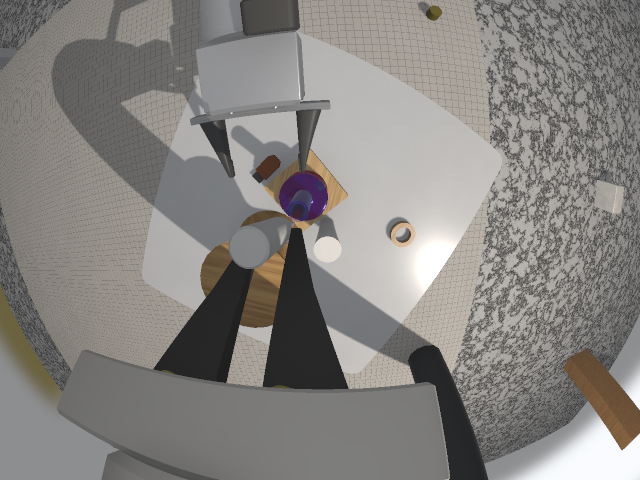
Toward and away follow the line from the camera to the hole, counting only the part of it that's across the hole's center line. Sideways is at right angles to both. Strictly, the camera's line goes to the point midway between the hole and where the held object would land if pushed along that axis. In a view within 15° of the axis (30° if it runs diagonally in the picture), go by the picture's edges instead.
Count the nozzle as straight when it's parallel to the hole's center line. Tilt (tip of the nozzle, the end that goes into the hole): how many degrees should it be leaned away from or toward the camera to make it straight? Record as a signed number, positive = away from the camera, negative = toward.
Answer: -10°
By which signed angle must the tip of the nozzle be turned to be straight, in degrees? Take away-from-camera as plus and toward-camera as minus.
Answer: -10°
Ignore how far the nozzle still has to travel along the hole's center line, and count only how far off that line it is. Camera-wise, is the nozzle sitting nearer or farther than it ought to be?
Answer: farther
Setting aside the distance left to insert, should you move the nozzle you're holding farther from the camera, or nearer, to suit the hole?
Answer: Nearer
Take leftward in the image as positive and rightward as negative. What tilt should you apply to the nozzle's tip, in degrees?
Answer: 6°
